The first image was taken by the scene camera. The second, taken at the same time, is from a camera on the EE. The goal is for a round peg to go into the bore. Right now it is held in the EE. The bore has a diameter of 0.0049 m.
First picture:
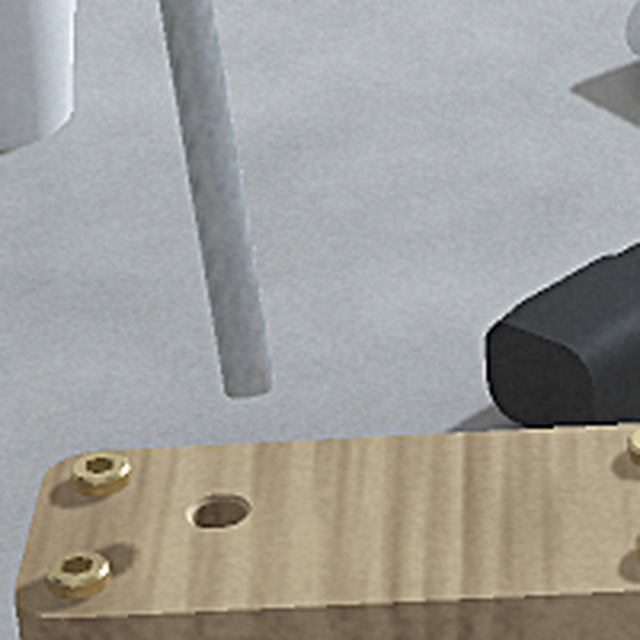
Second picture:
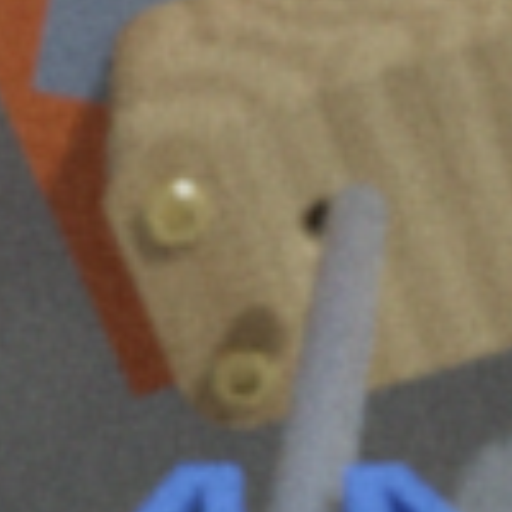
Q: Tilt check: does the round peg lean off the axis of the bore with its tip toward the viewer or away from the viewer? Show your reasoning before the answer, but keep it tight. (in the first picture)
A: Tip at [250, 389]
30 mm back along its center line: [196, 62]
If it were straight, that would be at [217, 79]
The difference has a component of 25.4 px away from the viewer
At about 4.6 px/mm, that's 25.4 / 4.6 = 5.5 mm
Its back end leans asin(5.5 / 30) = 11° that way, so its tip points toward the viewer
Answer: toward
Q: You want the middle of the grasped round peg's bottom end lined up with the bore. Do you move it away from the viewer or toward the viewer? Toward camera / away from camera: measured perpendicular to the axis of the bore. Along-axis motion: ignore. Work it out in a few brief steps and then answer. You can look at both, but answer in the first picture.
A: The first picture: tip at [250, 389], bore at [218, 511]
The second picture: tip at [357, 212], bore at [330, 228]
Let g be the gap along the axis, d the offset away from the first picture's camera, and s the offset to the right in the first picture
s ≈ 4.0 mm
In the first picture it looks 10.4 mm out along the axis: 0.85 g + 0.52 d = 10.4
In the second picture it looks -0.9 mm out along the axis: 0.47 g - 0.84 d - 0.28 s = -0.9
Solving: g = 9.2 mm, d = 4.9 mm
Answer: toward
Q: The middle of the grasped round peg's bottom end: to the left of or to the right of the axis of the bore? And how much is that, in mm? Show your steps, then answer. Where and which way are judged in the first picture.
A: Tip at [250, 389], bore at [218, 511]
Gap along the axis ≈ 9.2 mm
Pushed straight in, it lands at [259, 477]
Its miss has a component of 44.7 px to the right
Scale that way ≈ 11.24 px/mm
Offset = 44.7 / 11.24 = 4.0 mm
Answer: 4.0 mm right
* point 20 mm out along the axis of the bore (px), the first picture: [195, 312]
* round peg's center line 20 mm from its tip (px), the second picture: [341, 306]
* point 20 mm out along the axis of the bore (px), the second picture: [347, 353]
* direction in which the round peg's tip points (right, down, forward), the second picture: [0.13, -0.40, 0.90]
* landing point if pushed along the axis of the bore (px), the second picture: [348, 159]
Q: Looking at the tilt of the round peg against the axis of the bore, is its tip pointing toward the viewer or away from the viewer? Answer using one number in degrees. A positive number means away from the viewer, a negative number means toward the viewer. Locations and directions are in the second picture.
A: +9
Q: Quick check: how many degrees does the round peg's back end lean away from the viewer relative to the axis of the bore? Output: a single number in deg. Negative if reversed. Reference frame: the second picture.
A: -9
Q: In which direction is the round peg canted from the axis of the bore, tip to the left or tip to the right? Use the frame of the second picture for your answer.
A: right
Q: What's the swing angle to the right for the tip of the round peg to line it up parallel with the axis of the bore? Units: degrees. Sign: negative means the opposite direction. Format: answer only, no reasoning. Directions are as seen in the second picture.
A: -6
